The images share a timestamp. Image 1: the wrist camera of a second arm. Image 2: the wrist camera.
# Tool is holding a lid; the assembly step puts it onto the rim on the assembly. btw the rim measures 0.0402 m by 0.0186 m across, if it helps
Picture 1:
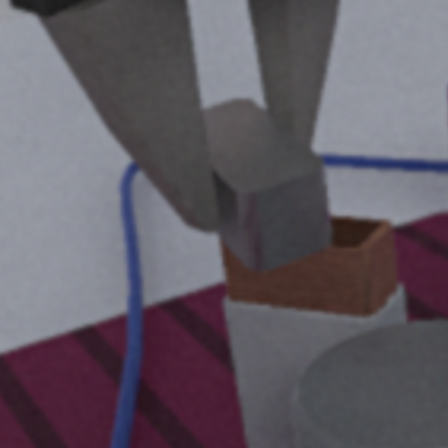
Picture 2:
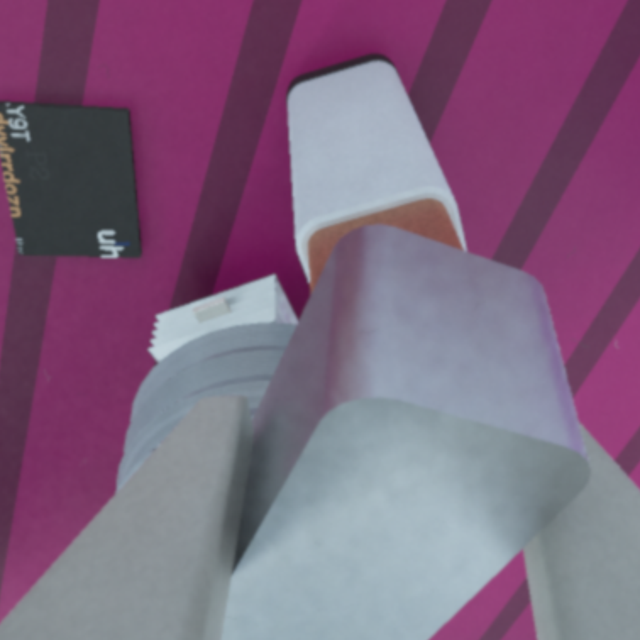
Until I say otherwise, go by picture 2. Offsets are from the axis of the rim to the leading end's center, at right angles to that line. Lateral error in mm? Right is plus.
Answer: -6 mm

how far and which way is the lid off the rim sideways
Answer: 6 mm left

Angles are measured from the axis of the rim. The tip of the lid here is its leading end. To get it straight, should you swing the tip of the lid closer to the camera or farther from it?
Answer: farther

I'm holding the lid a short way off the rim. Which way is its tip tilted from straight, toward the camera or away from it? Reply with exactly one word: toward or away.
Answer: toward

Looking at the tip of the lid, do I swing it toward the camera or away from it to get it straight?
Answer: Away

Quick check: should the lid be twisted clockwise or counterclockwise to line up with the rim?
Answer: counterclockwise

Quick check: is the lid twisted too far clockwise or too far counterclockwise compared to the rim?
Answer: clockwise

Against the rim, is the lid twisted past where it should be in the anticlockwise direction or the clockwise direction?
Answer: clockwise

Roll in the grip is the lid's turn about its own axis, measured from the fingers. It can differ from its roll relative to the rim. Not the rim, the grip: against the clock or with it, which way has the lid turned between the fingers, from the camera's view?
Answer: with

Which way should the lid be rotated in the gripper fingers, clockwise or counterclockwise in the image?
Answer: Counterclockwise

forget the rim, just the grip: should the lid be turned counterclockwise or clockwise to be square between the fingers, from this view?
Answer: counterclockwise

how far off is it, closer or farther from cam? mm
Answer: closer, 10 mm

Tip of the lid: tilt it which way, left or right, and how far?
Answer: 8° to the left
